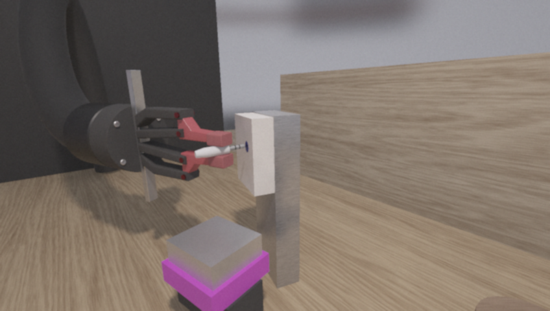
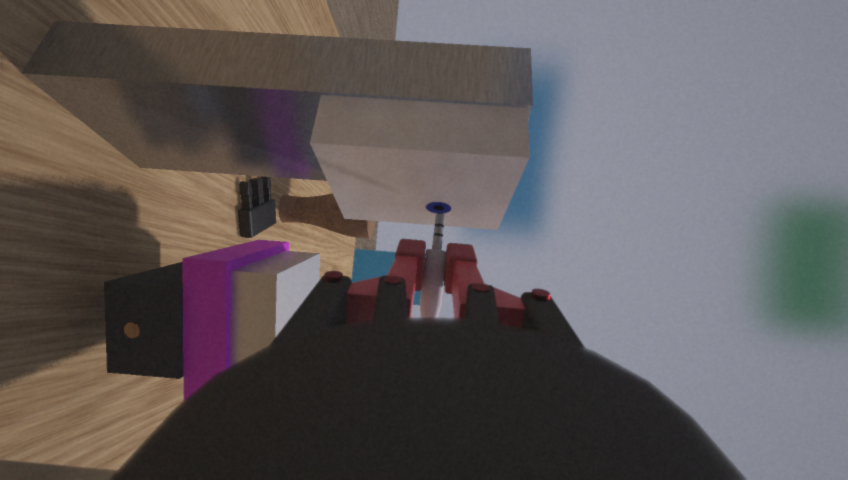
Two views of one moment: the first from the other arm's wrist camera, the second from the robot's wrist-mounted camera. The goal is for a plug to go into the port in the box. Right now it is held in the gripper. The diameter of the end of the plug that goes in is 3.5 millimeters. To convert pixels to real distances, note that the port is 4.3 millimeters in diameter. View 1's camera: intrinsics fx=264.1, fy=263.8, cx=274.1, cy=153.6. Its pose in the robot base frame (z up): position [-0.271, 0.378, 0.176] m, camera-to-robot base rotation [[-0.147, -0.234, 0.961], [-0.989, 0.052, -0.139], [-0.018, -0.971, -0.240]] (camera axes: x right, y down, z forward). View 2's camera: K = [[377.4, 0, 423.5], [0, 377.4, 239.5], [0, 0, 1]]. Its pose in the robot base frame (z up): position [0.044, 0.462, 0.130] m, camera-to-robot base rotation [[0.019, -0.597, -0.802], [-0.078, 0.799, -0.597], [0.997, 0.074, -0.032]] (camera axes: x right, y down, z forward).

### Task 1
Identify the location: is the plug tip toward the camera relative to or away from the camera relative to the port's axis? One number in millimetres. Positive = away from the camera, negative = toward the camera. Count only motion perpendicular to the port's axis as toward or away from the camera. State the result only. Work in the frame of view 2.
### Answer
0
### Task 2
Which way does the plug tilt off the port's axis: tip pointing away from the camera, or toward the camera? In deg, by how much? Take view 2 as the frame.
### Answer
toward, 7.8°
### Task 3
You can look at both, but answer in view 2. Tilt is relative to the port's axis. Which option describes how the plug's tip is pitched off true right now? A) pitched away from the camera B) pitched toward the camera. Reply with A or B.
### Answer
B
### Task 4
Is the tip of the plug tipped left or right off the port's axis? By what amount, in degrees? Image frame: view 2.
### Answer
right, 2.3°
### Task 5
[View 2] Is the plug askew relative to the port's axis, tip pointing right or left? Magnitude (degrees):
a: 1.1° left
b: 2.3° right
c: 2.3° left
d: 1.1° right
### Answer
b
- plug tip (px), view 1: (244, 145)
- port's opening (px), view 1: (246, 146)
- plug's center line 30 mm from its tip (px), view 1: (208, 152)
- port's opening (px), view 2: (438, 207)
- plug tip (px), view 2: (440, 214)
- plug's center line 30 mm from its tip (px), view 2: (431, 296)
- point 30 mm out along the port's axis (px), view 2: (432, 287)
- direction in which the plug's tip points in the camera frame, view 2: [0.12, -0.96, 0.25]
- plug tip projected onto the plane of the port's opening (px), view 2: (441, 208)
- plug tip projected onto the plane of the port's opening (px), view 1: (246, 145)
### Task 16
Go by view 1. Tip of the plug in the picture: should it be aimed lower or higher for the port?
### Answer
lower
